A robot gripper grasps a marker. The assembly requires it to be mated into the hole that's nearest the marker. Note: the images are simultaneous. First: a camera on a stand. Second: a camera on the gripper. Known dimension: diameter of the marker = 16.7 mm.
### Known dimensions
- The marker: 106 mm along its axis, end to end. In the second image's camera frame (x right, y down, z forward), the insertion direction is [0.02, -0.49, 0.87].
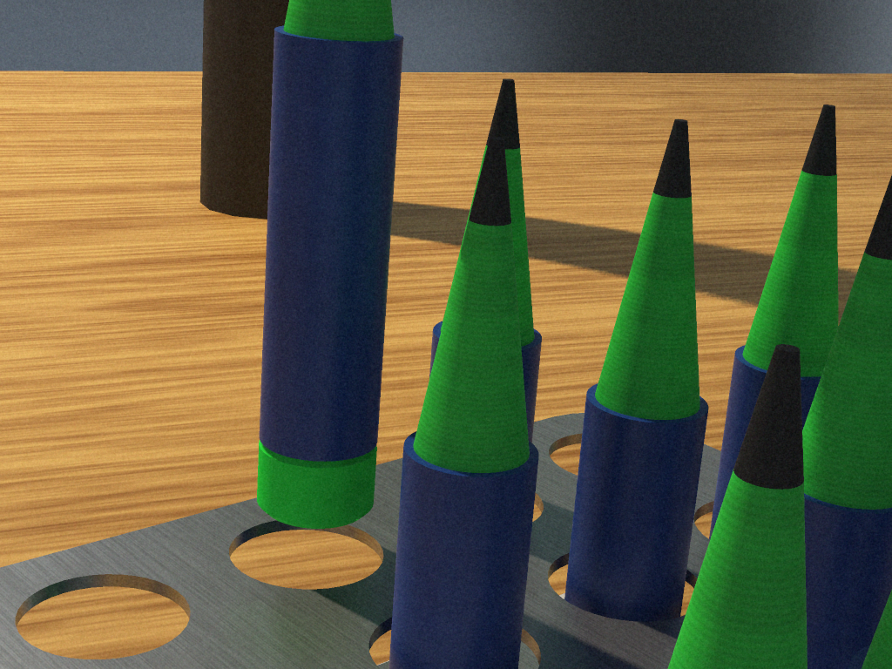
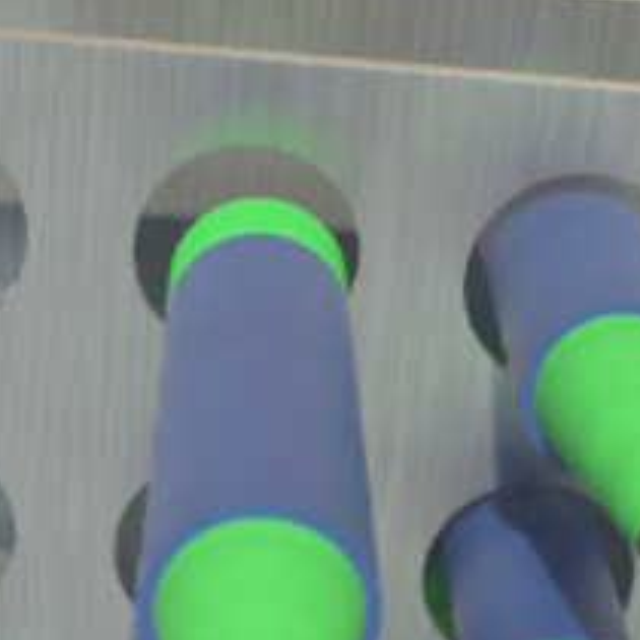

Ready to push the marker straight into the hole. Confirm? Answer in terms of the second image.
Yes. It's lined up and straight, so guide it straight in.
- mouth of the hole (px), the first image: [306, 552]
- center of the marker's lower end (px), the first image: [315, 506]
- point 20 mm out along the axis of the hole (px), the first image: [312, 423]
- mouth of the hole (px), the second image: [246, 256]
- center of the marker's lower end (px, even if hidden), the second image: [257, 281]
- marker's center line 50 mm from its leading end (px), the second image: [259, 506]
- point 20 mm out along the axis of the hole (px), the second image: [244, 329]
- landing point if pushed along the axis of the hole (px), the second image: [258, 257]
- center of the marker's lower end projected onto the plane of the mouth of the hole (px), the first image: [312, 549]
